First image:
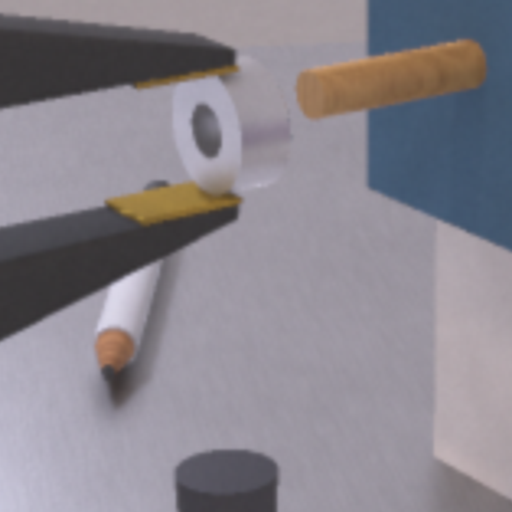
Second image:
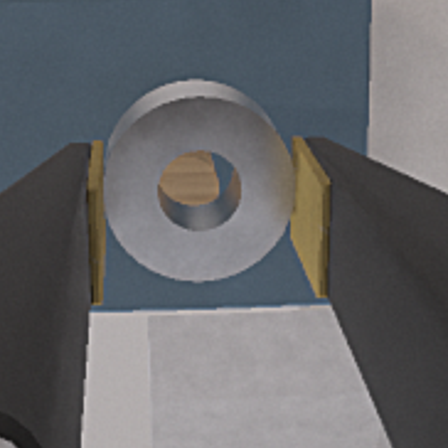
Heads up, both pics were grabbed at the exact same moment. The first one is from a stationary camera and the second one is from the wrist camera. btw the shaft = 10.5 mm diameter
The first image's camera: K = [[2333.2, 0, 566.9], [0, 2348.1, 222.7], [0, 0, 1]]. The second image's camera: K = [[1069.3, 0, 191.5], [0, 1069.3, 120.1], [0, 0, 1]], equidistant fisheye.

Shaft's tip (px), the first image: (310, 95)
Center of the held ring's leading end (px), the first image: (256, 121)
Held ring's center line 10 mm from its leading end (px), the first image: (213, 129)
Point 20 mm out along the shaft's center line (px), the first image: (227, 110)
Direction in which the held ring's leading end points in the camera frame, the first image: [0.76, -0.19, 0.62]
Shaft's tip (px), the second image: (186, 188)
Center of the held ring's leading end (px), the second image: (194, 168)
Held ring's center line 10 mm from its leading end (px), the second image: (199, 188)
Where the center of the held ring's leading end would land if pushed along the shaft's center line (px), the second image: (187, 136)
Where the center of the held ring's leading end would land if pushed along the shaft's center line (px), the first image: (334, 105)

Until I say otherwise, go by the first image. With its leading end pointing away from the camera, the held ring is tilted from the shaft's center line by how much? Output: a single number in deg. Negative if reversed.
0

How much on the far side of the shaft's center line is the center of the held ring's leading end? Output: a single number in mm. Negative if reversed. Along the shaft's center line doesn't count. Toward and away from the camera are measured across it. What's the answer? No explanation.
-8

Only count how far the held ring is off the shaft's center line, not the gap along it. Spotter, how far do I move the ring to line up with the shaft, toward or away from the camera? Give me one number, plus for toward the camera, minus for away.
-8 mm

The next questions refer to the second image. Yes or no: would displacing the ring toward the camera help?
No

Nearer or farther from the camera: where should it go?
farther
